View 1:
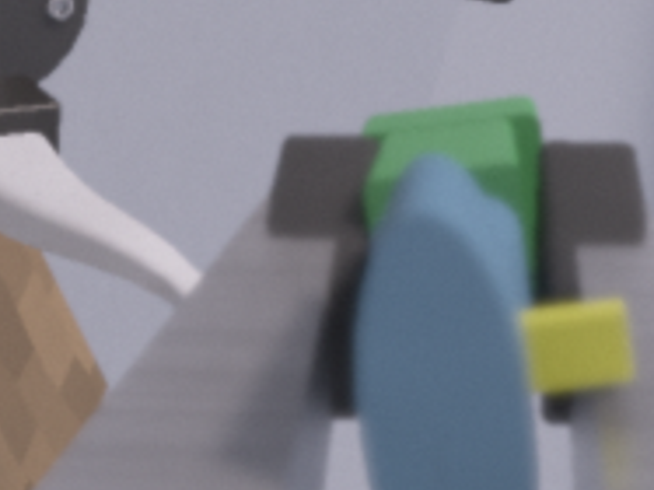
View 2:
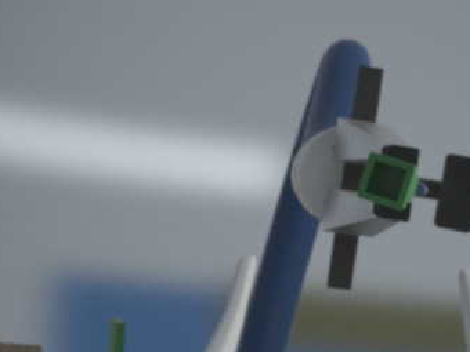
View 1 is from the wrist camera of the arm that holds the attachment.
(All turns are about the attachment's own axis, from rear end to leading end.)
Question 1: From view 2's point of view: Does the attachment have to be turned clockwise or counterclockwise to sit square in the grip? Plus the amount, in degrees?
counterclockwise, 9 deg
